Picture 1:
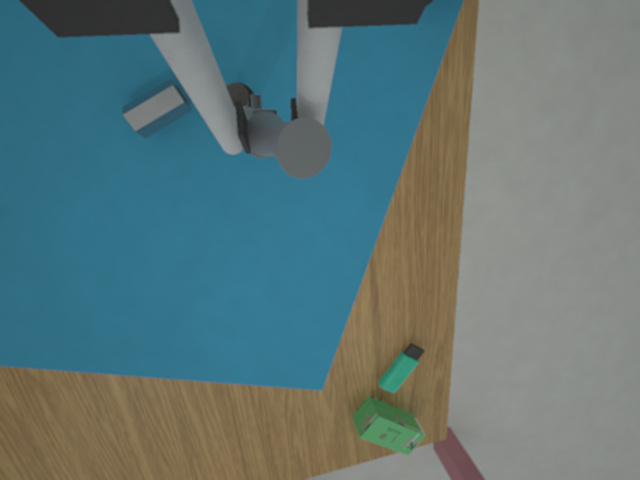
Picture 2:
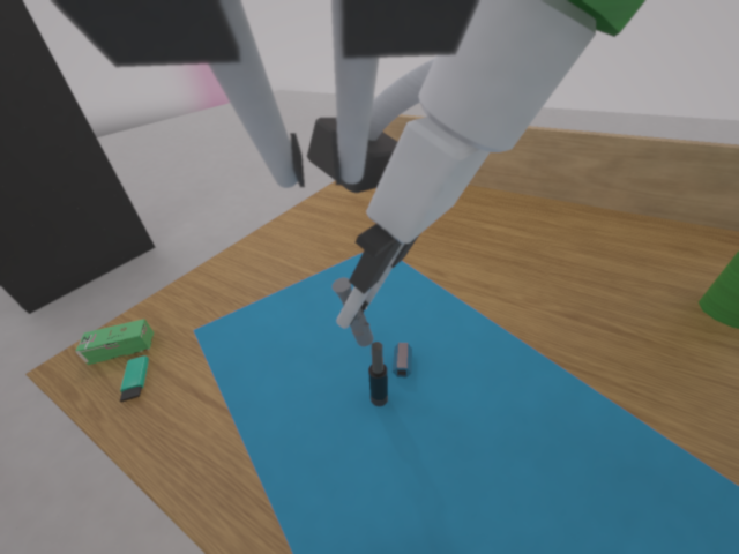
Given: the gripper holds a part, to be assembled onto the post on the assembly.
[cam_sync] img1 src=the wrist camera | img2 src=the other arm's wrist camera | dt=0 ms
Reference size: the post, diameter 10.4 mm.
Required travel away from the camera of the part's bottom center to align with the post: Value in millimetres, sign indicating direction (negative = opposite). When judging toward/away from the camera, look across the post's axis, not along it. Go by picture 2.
-6
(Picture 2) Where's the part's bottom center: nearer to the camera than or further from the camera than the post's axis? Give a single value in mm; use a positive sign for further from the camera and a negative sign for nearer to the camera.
6
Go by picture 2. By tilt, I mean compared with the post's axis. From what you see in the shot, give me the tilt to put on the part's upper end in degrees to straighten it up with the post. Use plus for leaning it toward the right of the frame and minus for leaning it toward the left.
11°
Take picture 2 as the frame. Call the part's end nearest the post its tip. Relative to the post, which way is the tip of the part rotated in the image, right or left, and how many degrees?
Right, 11 degrees
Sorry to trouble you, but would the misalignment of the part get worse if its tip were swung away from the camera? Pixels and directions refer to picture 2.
Yes
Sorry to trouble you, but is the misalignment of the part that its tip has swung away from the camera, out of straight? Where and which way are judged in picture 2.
Yes
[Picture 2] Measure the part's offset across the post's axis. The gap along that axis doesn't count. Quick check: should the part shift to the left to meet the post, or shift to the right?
It should shift to the right.
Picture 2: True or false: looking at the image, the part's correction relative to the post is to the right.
True
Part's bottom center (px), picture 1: (241, 125)
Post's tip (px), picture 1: (236, 95)
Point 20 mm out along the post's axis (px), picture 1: (234, 91)
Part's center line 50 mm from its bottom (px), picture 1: (276, 138)
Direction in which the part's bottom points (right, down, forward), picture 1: [-0.41, -0.38, 0.83]
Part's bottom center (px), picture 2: (365, 339)
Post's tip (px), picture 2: (376, 345)
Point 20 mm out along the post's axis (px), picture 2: (376, 329)
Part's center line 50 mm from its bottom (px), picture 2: (350, 304)
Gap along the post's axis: 2 mm
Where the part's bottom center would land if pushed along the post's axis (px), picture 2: (365, 340)
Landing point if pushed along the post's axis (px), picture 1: (242, 125)
